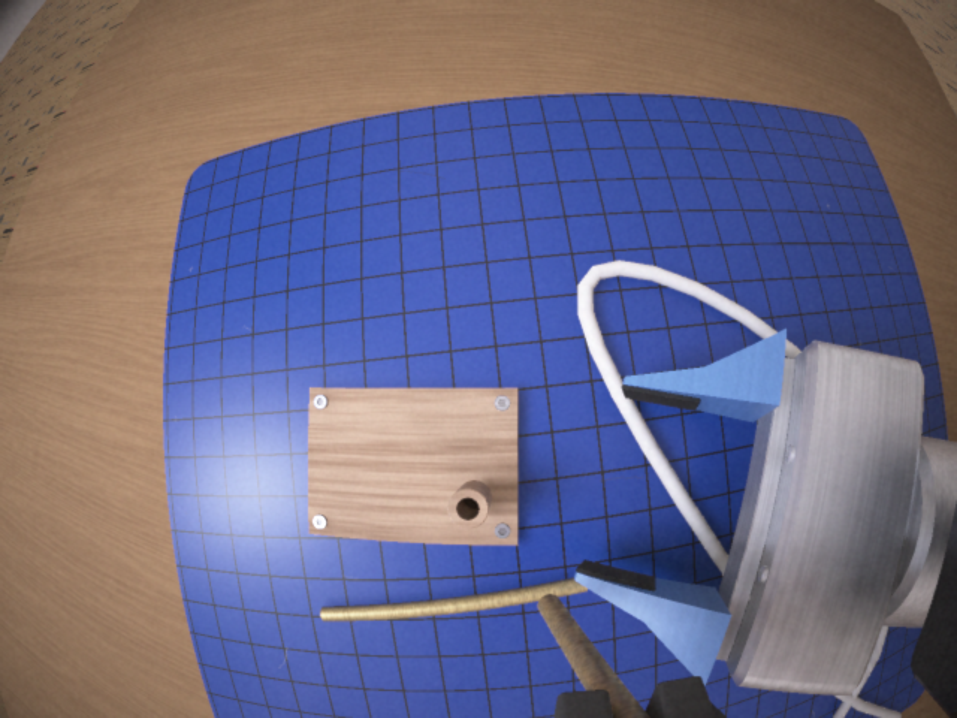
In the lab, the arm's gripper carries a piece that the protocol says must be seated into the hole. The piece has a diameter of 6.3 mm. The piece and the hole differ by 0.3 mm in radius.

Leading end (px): (549, 604)
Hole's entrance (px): (467, 509)
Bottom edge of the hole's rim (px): (467, 520)
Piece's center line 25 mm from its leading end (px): (575, 644)
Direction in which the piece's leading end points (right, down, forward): [-0.10, 0.15, 0.98]
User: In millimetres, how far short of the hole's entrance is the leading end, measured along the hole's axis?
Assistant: Hard to tell when looking along the axis: about 9 to 23 mm. A side view would help.
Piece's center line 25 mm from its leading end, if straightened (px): (558, 643)
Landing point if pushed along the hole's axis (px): (545, 588)
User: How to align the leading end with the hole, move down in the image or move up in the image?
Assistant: Up
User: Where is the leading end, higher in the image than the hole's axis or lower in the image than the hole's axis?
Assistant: Lower
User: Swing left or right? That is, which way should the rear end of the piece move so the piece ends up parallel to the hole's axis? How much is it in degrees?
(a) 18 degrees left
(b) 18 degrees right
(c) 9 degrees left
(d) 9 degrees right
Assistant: c
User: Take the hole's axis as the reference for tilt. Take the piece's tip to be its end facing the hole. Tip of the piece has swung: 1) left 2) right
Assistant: 1
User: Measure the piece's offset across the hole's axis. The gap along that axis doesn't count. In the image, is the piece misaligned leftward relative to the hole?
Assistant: No
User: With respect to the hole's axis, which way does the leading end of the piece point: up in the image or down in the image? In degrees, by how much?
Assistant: 1 degree up
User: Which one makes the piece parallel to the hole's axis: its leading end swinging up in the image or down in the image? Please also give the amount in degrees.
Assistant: 1 degree down
